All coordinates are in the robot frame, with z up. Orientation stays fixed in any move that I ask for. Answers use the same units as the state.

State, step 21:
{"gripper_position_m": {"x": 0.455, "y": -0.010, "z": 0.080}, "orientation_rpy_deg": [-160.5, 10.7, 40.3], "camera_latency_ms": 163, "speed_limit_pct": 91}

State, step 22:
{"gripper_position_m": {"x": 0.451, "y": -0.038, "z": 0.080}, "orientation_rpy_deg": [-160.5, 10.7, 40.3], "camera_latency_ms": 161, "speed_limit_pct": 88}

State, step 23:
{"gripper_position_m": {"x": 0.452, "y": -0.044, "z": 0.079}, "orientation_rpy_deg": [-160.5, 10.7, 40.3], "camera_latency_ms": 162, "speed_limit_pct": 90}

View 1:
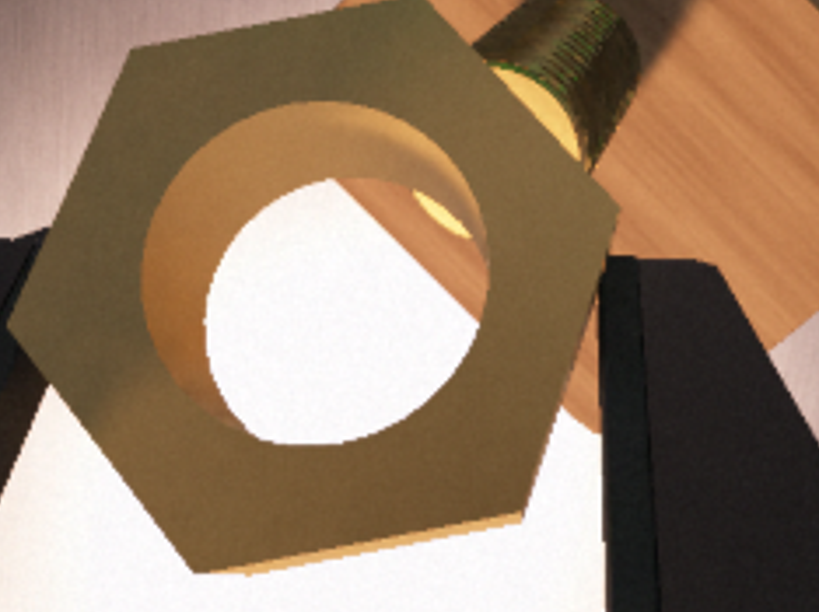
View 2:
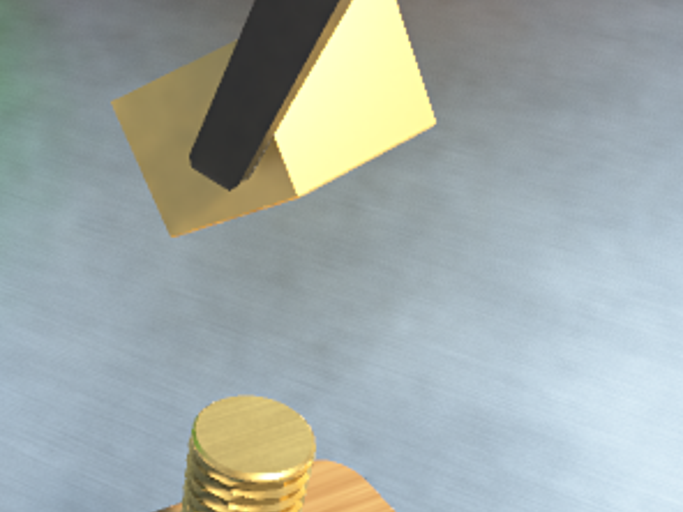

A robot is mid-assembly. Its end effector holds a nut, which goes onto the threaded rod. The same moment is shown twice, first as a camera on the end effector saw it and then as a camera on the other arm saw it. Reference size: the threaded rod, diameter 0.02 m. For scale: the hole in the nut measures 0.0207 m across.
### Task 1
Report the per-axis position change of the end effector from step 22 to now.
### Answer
{"x": 0.001, "y": -0.006, "z": -0.001}
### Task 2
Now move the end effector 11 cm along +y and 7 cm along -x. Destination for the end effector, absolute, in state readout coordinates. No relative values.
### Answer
{"x": 0.382, "y": 0.066, "z": 0.079}
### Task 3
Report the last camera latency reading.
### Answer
162 ms
